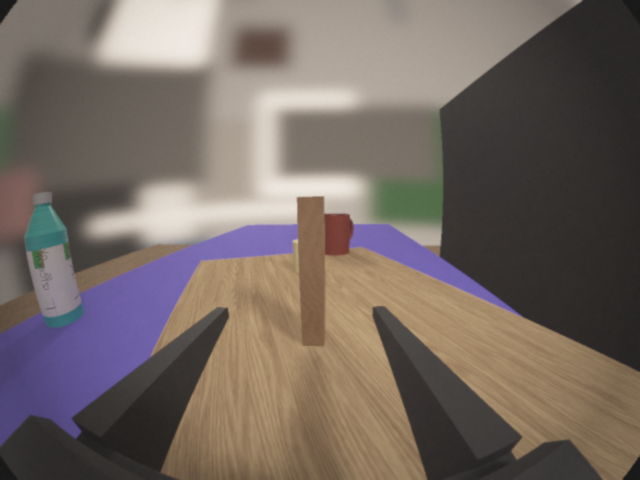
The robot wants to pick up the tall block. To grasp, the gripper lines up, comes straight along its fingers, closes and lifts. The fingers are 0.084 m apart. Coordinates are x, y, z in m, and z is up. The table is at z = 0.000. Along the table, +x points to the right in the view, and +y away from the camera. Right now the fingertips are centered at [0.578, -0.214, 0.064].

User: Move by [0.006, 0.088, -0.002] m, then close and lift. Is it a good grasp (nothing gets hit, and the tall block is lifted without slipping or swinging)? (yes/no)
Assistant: yes
